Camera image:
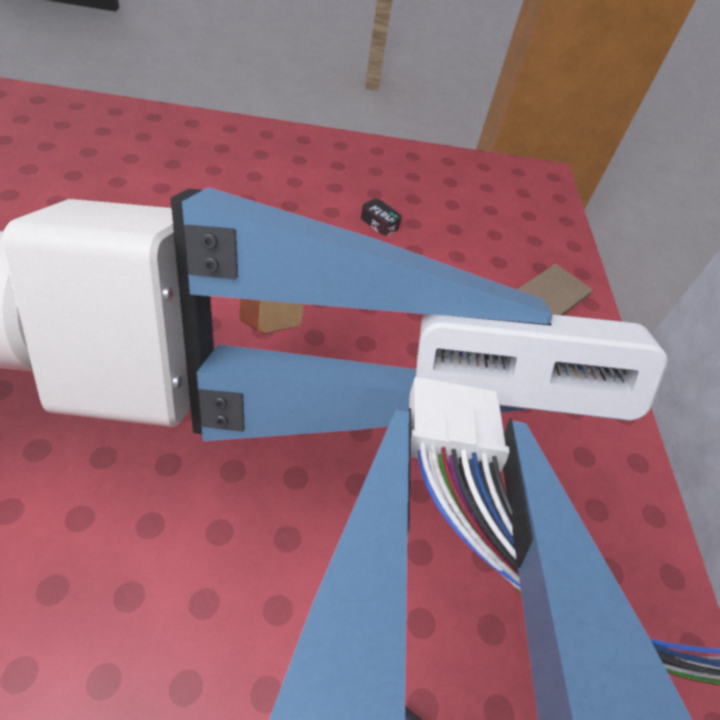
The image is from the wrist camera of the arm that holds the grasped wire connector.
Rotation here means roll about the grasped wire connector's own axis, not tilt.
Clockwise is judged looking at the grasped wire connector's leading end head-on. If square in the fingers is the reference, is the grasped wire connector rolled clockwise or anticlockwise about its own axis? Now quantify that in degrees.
Anticlockwise, 6°
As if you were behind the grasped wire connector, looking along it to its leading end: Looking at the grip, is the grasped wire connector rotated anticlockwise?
No
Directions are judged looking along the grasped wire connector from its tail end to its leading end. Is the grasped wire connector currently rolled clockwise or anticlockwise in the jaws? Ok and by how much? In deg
Clockwise, 6°
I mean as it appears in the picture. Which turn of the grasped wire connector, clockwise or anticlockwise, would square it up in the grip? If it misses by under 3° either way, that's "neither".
Anticlockwise
